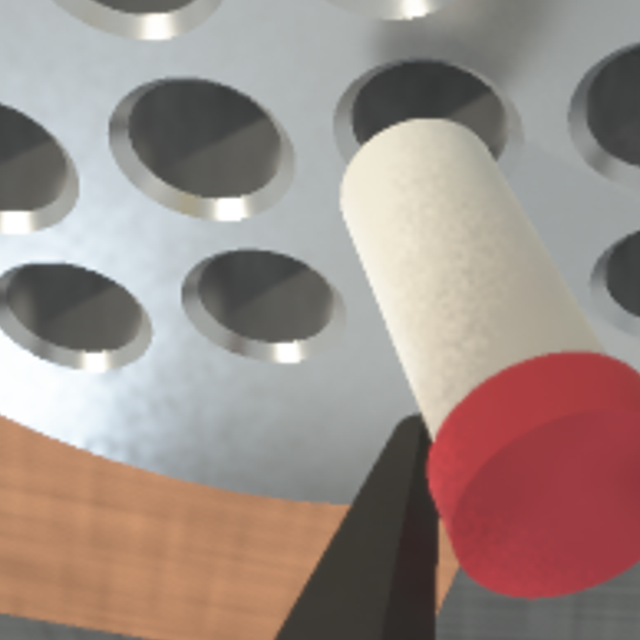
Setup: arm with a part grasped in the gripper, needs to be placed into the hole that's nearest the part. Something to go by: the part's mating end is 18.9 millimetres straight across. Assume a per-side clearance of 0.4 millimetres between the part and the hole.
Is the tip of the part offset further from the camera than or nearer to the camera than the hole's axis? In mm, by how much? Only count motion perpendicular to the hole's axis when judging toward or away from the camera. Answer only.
Nearer, 1.0 mm
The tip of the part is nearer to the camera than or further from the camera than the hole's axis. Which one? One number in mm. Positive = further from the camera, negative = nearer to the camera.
-1.0
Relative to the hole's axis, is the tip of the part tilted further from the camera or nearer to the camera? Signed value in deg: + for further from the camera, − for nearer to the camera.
14
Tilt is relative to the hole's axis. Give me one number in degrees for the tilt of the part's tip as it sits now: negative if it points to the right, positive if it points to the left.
+19°
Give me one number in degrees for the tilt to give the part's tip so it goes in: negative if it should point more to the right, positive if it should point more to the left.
-19°
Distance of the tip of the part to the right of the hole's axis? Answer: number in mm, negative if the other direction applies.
-0.5
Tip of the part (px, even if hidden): (417, 185)
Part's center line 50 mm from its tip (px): (552, 462)
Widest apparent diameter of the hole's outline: 159 px
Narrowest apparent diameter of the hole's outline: 121 px
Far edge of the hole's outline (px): (420, 194)
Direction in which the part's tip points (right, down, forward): [-0.29, -0.61, 0.74]
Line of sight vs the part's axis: 34°
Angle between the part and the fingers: 23°
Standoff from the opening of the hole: 10.3 mm
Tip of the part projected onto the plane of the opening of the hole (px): (425, 129)
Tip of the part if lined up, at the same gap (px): (420, 192)
